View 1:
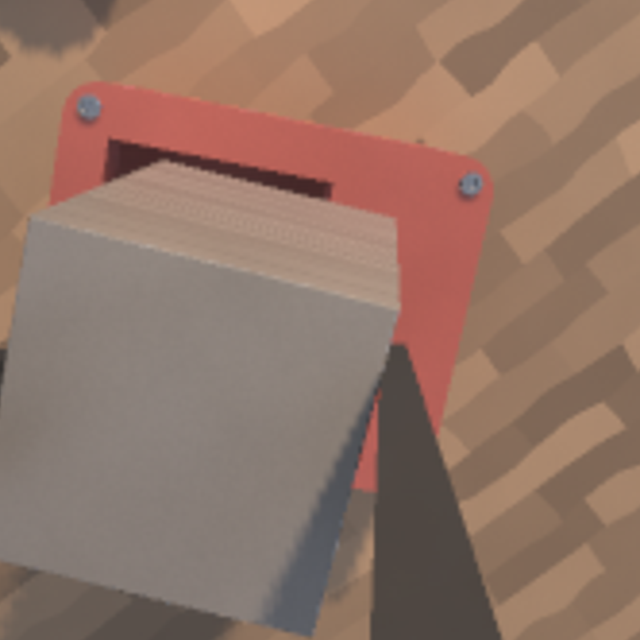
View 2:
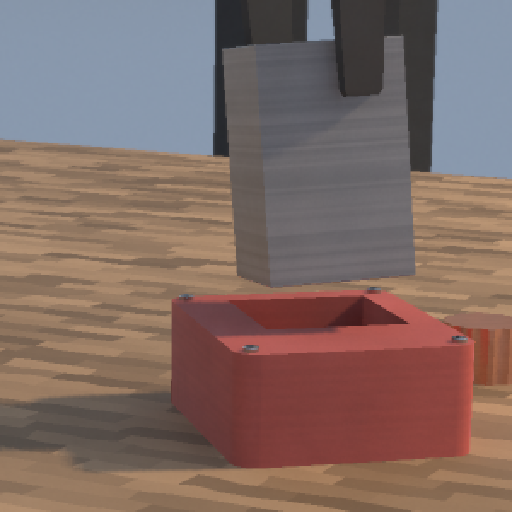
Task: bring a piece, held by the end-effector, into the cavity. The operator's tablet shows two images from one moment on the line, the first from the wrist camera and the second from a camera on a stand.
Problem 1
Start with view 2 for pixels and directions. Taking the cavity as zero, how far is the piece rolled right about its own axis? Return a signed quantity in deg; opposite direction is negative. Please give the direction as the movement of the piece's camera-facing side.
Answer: -2
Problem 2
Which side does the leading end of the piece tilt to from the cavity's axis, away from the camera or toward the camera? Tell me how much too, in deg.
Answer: 5° toward
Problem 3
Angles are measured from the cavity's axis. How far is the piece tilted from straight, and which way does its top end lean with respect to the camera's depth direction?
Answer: 5 degrees, top end away from the camera
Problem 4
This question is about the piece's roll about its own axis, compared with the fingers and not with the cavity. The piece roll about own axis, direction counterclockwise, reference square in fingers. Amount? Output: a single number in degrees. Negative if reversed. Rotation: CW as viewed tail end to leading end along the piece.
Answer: -16
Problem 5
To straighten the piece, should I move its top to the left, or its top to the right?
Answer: Top to the right
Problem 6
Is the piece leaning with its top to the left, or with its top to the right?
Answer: Top to the left
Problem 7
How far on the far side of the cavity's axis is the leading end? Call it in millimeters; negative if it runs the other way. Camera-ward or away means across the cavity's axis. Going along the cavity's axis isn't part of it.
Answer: -11.9
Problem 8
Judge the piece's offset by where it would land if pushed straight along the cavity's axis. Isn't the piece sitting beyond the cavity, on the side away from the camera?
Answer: No
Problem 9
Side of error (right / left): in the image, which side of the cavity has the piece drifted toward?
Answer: Right
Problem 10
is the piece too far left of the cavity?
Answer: no
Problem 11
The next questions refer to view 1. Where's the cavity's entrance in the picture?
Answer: (202, 271)
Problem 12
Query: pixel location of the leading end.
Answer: (254, 302)
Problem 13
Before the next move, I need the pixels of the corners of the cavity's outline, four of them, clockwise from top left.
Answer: (108, 138), (333, 182), (291, 396), (74, 358)
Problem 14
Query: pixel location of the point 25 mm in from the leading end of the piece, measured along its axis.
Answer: (235, 334)
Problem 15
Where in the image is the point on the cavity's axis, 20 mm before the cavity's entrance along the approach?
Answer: (195, 288)
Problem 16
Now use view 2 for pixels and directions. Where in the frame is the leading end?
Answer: (323, 276)
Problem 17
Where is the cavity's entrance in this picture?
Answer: (317, 311)
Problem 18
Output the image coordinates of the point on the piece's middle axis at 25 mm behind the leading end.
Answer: (319, 199)
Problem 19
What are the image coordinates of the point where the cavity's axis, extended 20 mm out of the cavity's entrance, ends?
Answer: (318, 252)
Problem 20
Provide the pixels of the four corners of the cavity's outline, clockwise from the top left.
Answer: (228, 300), (362, 295), (410, 323), (267, 329)
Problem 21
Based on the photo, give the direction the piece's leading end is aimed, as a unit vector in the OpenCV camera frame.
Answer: [0.07, 0.99, 0.16]
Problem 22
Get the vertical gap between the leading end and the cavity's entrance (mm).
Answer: 14.4
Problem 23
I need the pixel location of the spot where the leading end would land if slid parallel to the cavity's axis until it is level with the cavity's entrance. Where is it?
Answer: (322, 319)
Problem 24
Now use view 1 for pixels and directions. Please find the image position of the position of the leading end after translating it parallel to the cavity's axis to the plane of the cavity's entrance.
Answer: (255, 289)
